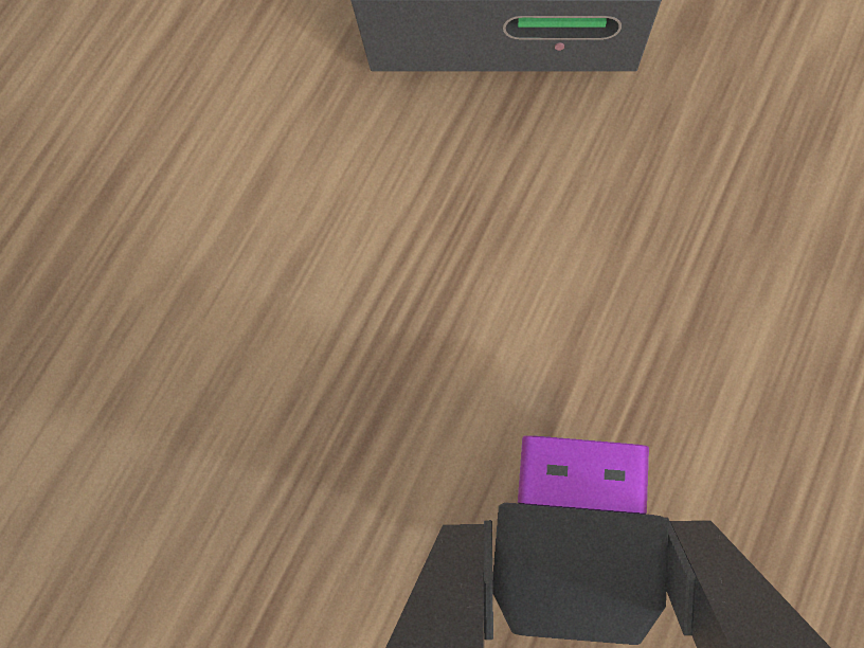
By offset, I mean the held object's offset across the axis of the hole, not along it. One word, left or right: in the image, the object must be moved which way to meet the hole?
left

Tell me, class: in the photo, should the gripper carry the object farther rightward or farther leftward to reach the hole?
It should carry it farther leftward.

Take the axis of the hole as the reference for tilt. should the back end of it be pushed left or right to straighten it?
right

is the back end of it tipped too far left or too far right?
left
